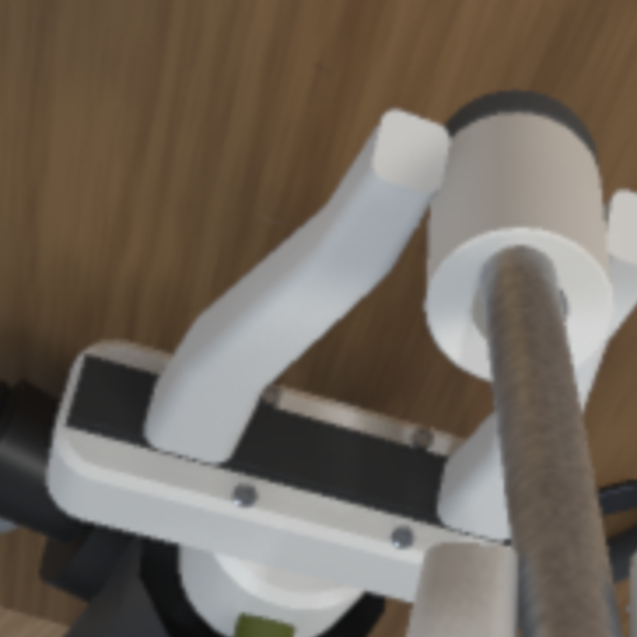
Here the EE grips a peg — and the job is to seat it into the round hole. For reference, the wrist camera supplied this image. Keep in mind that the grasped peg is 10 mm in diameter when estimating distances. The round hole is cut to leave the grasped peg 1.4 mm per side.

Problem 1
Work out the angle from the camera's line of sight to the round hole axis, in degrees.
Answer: 34

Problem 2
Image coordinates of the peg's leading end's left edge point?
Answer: [484, 277]

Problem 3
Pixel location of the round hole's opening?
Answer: [520, 311]

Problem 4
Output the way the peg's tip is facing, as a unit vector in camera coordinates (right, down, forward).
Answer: [-0.12, -0.68, 0.72]

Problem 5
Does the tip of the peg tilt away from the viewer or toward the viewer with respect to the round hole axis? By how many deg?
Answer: 0°

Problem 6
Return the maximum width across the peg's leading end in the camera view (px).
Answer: 66

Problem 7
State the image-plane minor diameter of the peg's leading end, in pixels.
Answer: 55

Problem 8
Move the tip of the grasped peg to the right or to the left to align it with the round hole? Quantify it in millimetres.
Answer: 0.1 mm right

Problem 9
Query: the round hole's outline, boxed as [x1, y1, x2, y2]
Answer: [471, 269, 568, 350]

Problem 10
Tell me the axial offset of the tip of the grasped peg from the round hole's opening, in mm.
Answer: 0.4

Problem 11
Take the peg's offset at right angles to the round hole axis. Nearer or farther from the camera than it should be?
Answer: nearer

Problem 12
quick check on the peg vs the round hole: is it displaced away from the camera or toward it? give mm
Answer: toward the camera, 5.8 mm

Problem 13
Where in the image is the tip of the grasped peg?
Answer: [517, 275]

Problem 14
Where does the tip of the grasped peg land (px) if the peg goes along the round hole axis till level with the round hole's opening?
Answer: [517, 273]
